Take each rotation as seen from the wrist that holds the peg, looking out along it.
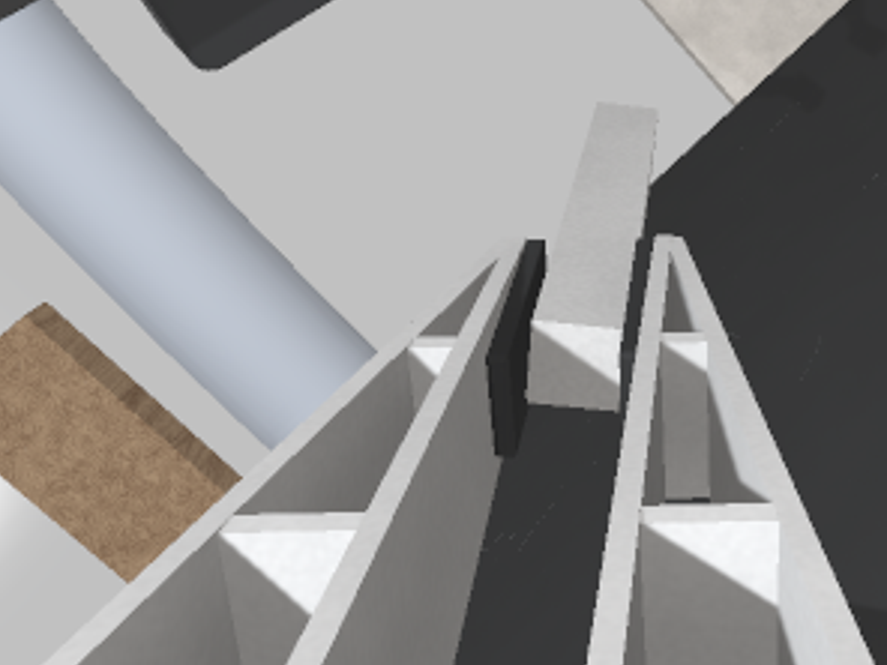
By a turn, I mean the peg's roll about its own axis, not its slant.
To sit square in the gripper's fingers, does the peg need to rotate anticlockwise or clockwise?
anticlockwise
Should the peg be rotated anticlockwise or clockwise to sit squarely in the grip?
anticlockwise
